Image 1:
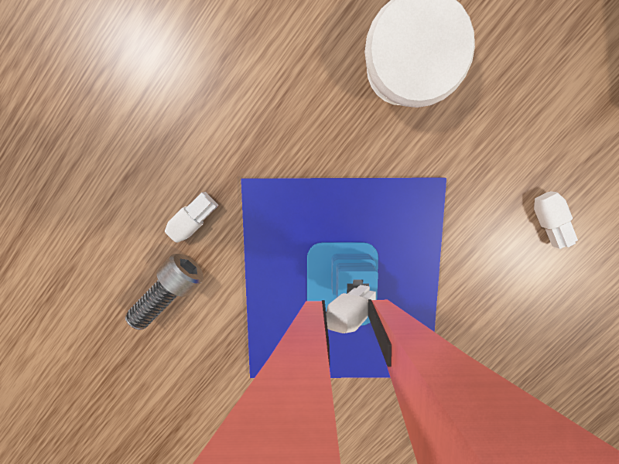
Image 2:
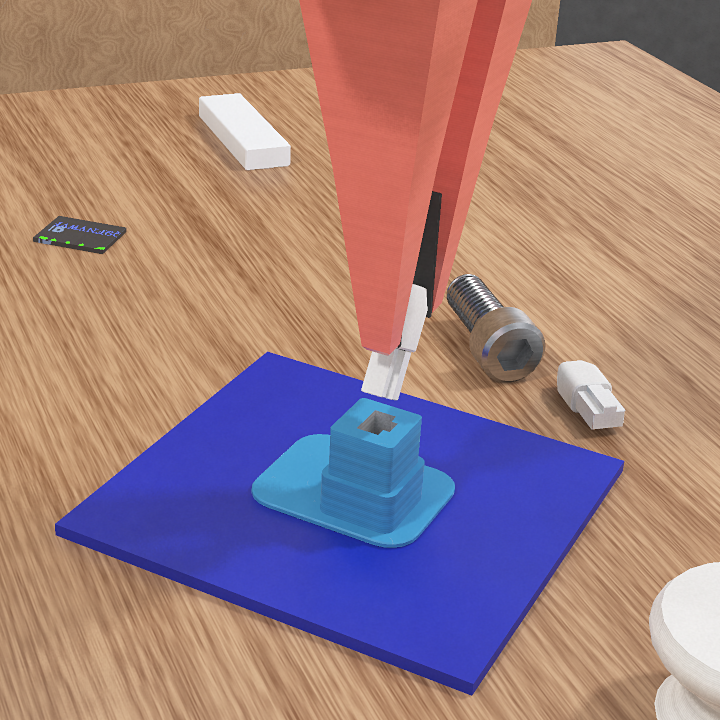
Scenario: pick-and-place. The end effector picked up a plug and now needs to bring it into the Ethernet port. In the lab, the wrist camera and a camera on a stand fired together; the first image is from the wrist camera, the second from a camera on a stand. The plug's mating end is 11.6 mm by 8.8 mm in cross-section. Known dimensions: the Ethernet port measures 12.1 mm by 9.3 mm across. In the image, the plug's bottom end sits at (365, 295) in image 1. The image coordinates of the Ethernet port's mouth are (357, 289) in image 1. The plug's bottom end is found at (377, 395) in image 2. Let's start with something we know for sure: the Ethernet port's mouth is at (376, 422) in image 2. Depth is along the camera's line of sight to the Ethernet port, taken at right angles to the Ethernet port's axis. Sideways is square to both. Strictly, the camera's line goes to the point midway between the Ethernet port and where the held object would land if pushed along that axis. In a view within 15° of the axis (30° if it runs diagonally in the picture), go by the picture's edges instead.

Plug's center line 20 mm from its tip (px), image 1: (349, 310)
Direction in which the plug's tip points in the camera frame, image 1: [0.51, -0.18, 0.84]
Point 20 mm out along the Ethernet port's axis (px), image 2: (380, 364)
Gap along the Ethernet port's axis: 10.8 mm
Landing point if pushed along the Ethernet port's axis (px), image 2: (375, 426)
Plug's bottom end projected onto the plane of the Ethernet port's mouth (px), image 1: (361, 288)
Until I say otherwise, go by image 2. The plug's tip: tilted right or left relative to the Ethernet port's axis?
Left
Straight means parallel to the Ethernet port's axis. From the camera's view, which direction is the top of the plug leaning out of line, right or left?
Right
